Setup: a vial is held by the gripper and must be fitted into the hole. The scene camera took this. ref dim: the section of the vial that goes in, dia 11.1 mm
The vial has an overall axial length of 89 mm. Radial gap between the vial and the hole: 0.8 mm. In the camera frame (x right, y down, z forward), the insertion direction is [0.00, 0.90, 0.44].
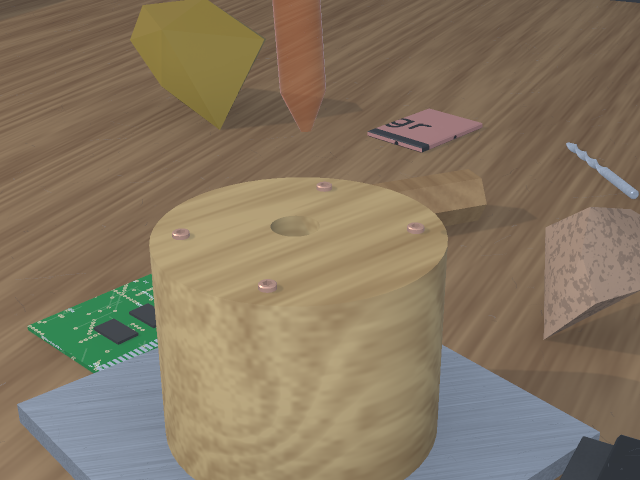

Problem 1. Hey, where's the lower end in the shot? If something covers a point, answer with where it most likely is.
(306, 130)
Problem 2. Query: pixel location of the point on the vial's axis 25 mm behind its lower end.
(298, 27)
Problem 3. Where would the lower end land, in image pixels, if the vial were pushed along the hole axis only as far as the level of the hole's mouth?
(307, 226)
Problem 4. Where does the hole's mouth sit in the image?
(295, 225)
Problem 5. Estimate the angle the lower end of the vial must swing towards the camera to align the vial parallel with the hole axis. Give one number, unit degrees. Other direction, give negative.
-2
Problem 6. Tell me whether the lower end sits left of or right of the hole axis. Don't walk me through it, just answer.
right
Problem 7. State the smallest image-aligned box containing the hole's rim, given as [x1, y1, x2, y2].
[270, 215, 319, 236]
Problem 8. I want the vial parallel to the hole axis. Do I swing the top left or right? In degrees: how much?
right, 3°
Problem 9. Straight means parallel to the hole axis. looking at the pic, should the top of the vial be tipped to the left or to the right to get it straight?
right
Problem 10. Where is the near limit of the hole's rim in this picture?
(295, 236)
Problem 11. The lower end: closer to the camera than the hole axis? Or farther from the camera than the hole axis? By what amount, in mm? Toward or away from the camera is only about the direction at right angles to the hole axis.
0 mm
